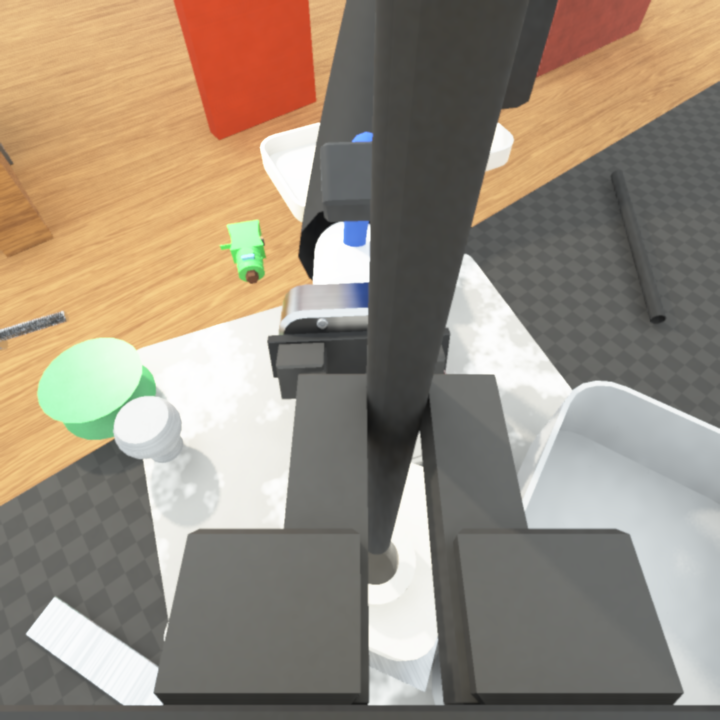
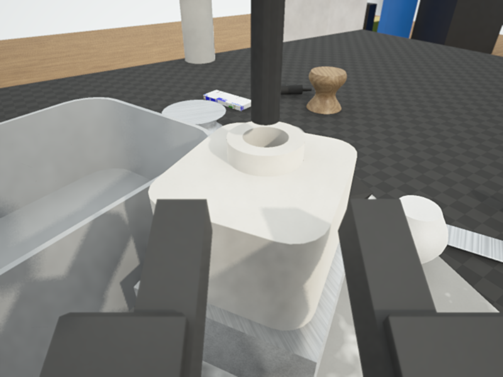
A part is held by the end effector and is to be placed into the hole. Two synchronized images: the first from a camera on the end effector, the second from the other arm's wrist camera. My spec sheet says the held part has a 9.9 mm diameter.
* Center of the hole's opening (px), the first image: (375, 558)
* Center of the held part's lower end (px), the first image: (376, 539)
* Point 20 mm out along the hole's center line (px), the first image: (377, 546)
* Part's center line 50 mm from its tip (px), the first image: (382, 496)
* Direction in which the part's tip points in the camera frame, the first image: [0.00, 0.55, 0.84]
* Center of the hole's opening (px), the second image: (265, 136)
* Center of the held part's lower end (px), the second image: (265, 119)
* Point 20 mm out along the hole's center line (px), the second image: (267, 82)
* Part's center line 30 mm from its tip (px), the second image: (267, 23)
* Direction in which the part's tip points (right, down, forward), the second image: [0.00, 0.82, 0.57]
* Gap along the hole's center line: 8.8 mm
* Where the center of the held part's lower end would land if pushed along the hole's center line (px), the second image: (264, 142)
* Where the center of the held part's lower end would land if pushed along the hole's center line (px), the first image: (375, 545)
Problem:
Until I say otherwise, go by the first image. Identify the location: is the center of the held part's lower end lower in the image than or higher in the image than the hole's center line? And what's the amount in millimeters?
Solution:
Higher, 4.7 mm
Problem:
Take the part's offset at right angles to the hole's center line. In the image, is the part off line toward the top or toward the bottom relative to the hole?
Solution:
Toward the top
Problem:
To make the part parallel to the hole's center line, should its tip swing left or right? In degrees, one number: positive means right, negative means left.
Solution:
0
